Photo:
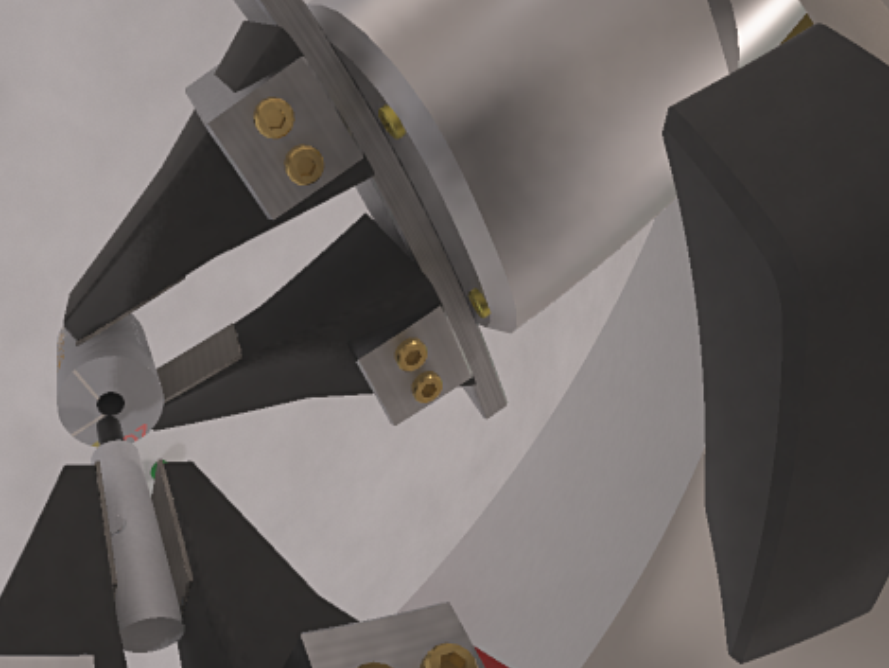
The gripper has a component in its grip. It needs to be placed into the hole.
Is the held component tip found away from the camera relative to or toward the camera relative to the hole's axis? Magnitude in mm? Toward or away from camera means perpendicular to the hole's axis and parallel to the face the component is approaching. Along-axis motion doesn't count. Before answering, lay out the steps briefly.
Leading end at [108, 425], hole at [110, 404]
Gap along the axis ≈ 1.8 mm
Pushed straight in, it lands at [107, 419]
Its miss has a component of 14.8 px away from the camera
Scale that way ≈ 4.91 px/mm
Offset = 14.8 / 4.91 = 3.0 mm
Final answer: 3.0 mm away
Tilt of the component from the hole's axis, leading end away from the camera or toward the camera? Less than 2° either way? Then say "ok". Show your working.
If it were straight, the component would be seen about 32° from end-on
It's seen about 41° from end-on
Its tail end leans 41 - 32 = 9° away from the camera, so its leading end points toward the camera
Final answer: toward
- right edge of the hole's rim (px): [124, 401]
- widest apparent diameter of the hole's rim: 28 px
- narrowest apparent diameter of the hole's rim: 24 px
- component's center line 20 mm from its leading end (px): [125, 509]
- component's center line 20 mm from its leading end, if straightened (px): [117, 496]
